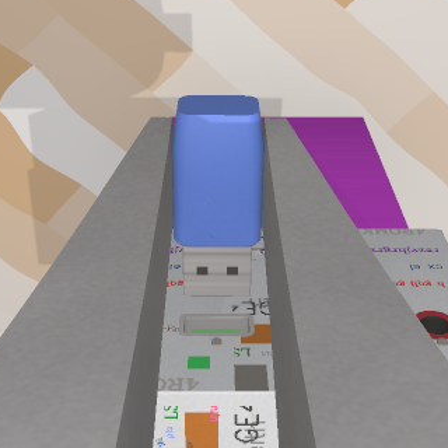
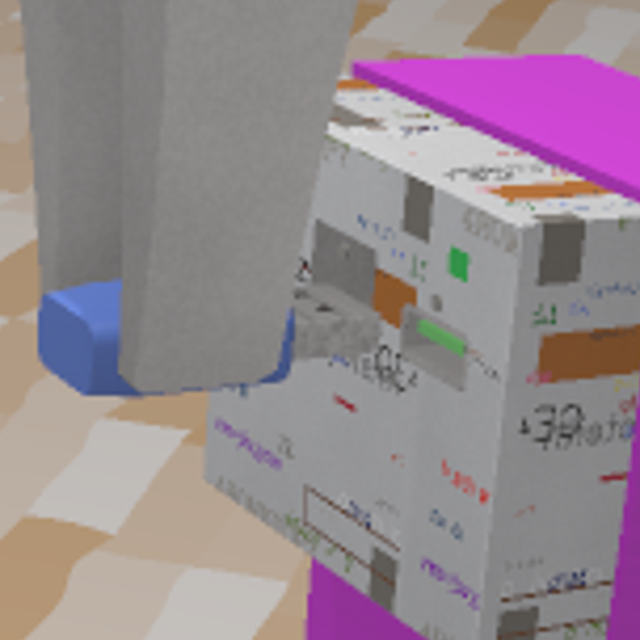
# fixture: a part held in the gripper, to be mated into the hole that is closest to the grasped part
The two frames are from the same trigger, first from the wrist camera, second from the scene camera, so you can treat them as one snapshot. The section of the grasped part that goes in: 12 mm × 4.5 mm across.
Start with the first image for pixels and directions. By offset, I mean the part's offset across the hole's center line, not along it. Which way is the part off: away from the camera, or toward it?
toward
